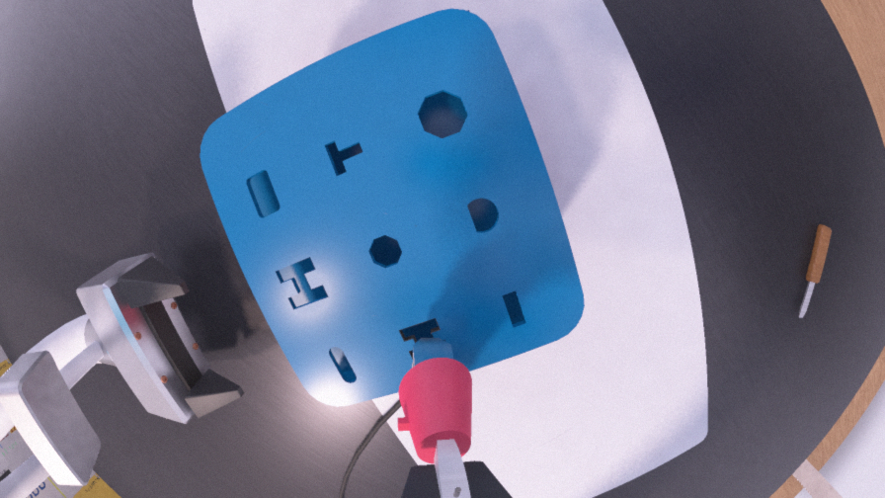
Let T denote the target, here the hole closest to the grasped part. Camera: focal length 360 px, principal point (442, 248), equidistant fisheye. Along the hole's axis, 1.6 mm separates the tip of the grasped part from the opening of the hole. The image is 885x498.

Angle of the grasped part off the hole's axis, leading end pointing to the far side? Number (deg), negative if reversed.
-19
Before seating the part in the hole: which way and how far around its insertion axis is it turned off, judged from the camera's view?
clockwise 25°
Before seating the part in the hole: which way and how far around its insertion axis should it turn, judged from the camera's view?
counterclockwise 25°
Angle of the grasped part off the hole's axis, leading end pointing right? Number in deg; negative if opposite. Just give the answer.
-10
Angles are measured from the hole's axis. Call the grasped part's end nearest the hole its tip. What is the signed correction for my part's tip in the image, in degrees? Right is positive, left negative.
10°
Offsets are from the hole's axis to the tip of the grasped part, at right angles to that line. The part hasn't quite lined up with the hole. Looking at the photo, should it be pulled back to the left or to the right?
It should be pulled back to the left.
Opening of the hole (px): (424, 340)
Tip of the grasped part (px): (429, 343)
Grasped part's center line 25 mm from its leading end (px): (437, 403)
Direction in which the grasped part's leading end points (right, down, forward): [-0.12, -0.53, 0.84]
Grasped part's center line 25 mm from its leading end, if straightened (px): (424, 384)
